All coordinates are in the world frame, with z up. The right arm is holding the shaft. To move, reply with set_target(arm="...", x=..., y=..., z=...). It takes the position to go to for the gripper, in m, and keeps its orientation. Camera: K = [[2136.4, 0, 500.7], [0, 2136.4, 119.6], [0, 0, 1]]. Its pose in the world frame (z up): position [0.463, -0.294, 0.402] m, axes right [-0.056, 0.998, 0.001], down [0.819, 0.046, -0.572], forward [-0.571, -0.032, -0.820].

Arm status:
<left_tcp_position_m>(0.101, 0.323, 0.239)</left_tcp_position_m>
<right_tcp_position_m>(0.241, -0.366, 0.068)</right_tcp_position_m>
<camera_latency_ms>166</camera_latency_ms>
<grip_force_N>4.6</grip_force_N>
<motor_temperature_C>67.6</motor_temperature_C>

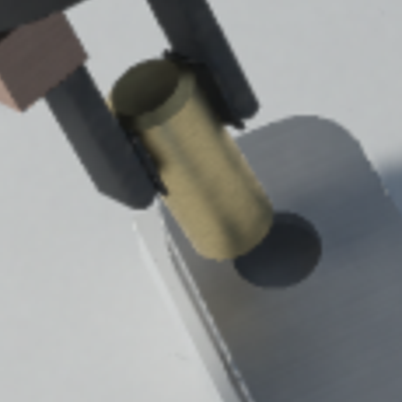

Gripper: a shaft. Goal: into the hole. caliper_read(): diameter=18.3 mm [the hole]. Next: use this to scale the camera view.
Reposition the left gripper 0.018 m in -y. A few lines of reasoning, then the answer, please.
Now at (0.101, 0.323, 0.239)
Move by (0.000, -0.018, 0.000)
x: 0.101 + 0.000 = 0.101
y: 0.323 - 0.018 = 0.305
z: 0.239 + 0.000 = 0.239
=> set_target(arm="left", x=0.101, y=0.305, z=0.239)

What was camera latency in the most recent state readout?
166 ms

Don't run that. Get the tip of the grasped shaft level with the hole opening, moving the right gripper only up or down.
set_target(arm="right", x=0.241, y=-0.366, z=0.060)
